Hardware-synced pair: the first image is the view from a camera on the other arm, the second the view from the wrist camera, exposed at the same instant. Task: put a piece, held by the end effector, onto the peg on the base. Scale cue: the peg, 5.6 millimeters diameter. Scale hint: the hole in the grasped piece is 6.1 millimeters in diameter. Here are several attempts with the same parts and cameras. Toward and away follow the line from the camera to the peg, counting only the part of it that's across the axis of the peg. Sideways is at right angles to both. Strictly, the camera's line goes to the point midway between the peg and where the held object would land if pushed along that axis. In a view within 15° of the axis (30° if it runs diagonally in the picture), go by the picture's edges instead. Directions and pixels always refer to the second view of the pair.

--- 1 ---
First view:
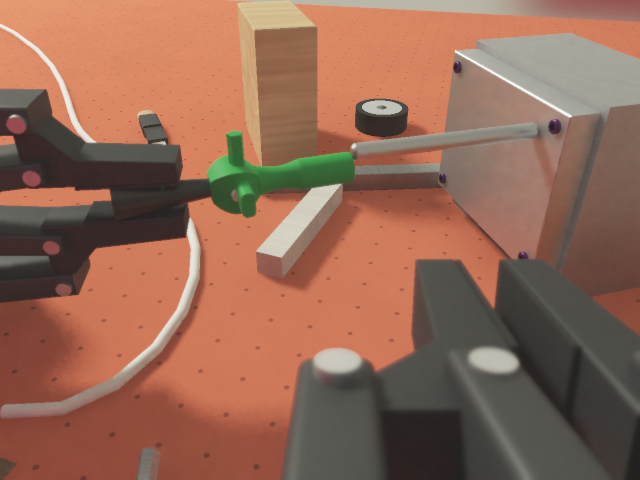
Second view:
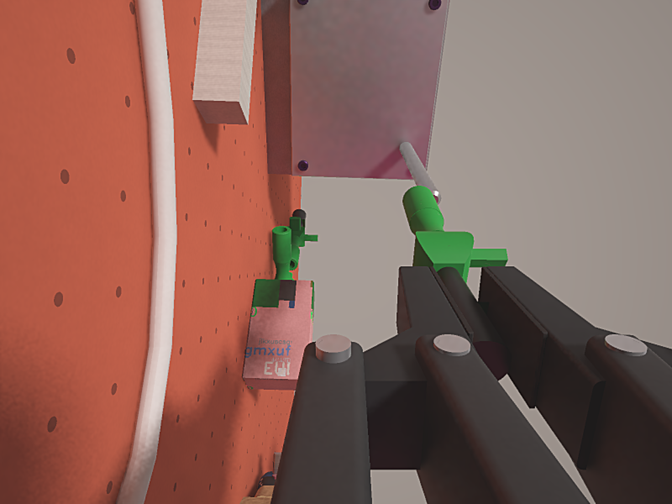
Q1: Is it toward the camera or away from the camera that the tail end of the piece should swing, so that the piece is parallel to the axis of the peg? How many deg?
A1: 2 degrees toward
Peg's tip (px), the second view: x=433, y=200
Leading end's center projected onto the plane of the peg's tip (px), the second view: x=417, y=199
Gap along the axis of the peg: 0.3 mm

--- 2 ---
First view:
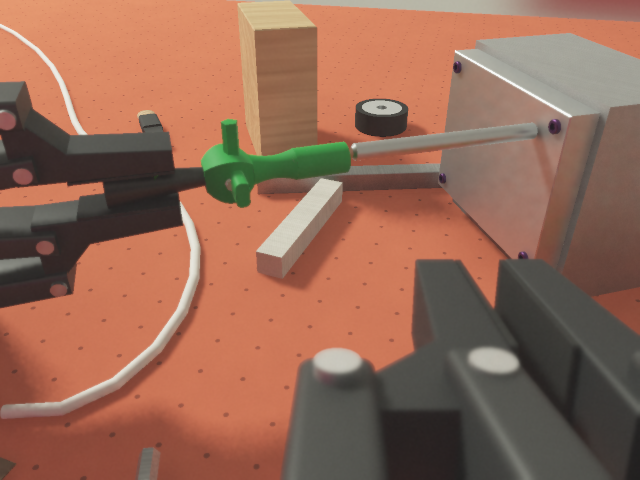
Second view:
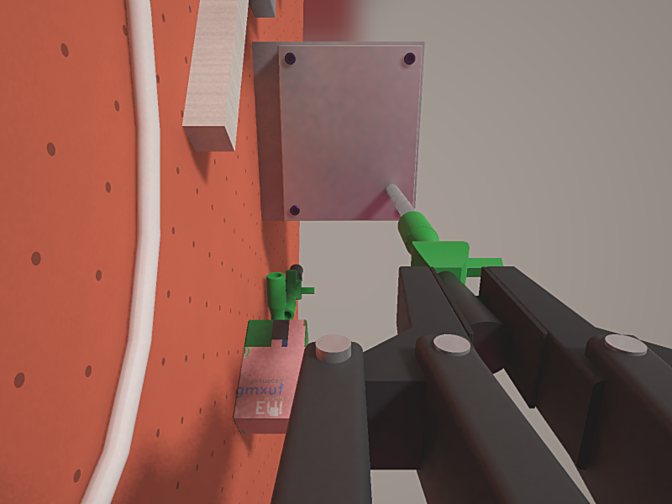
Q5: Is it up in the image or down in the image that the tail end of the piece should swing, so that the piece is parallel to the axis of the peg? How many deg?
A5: 2 degrees up
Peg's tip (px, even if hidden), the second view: x=416, y=225
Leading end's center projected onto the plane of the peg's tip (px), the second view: x=411, y=223
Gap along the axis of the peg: 1.7 mm

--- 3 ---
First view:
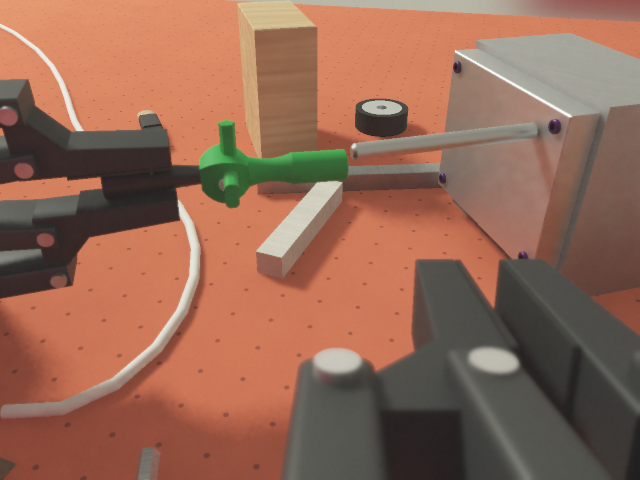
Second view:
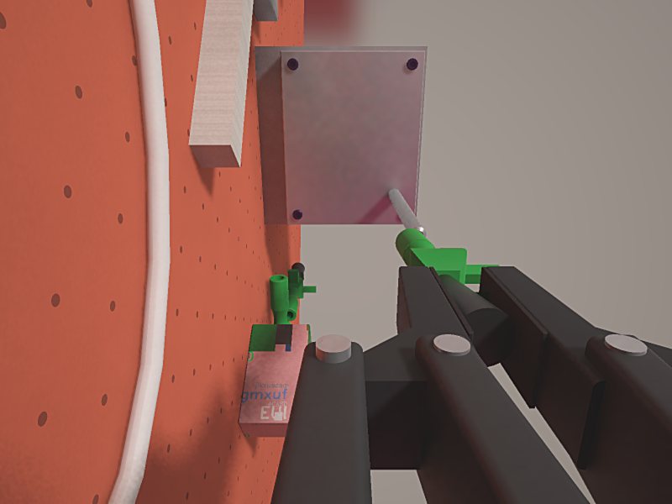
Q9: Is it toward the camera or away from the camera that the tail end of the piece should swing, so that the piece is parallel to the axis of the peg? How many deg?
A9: 4 degrees away
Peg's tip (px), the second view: x=418, y=235
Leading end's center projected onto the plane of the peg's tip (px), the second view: x=408, y=240
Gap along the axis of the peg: 2.6 mm

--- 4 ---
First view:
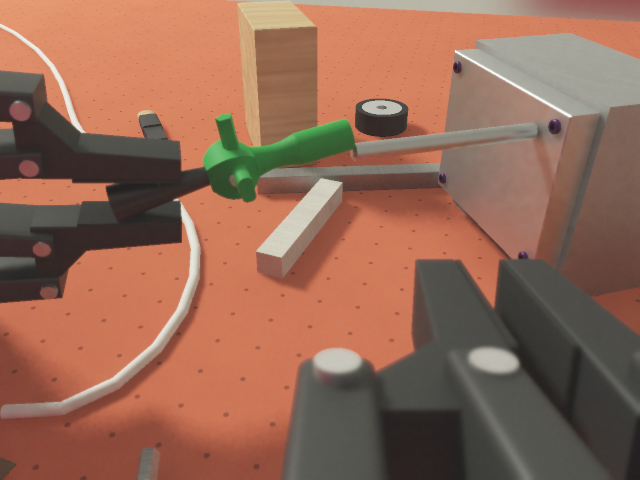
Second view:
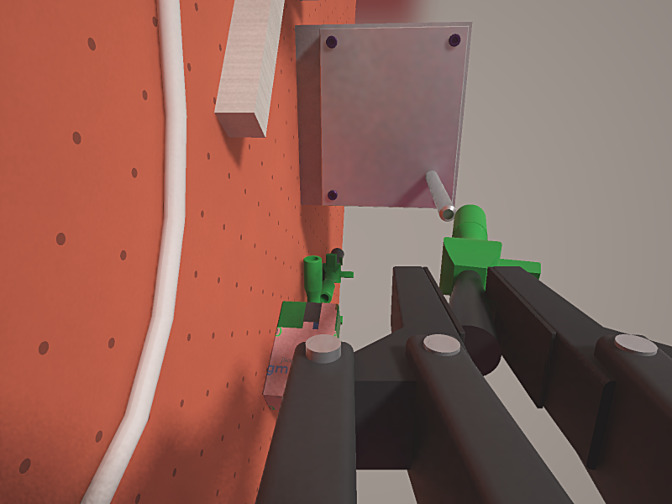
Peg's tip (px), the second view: x=448, y=214
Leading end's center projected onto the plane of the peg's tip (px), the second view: x=469, y=217
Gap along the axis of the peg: 1.3 mm

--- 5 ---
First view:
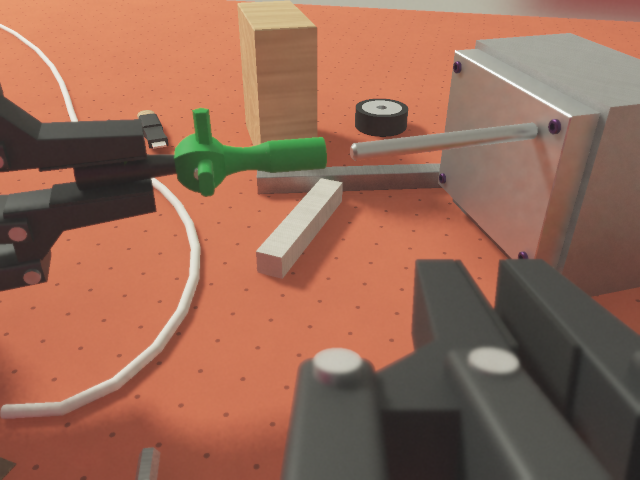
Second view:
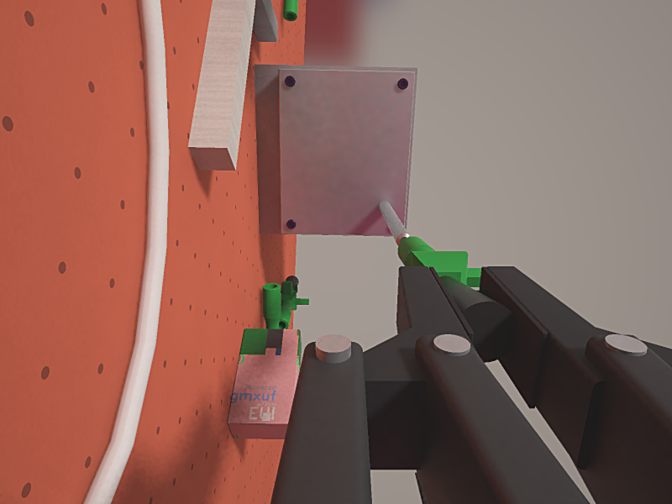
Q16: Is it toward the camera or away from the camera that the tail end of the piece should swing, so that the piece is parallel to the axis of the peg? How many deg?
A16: 5 degrees away
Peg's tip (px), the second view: x=404, y=241
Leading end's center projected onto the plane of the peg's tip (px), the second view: x=407, y=243
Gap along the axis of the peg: 9.3 mm
